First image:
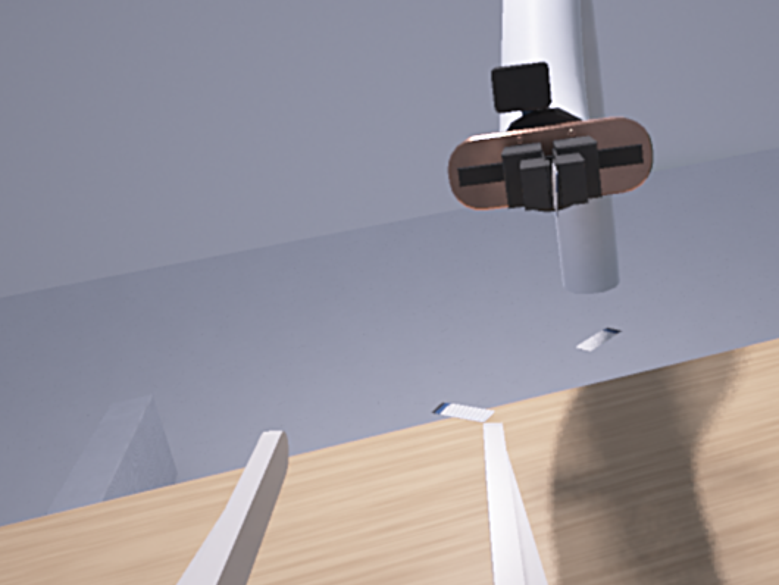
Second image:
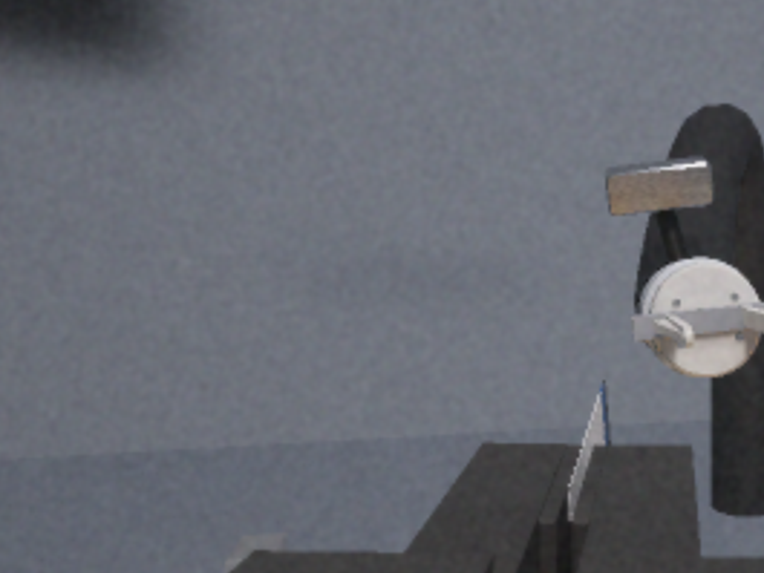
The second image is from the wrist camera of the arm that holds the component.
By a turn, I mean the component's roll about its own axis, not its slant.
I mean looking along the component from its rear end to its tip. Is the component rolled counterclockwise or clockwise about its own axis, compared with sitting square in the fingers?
Counterclockwise
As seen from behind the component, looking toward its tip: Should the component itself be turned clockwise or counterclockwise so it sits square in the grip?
Clockwise
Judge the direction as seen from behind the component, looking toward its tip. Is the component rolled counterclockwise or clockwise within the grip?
Counterclockwise
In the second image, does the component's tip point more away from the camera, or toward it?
Away
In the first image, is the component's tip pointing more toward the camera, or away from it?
Toward
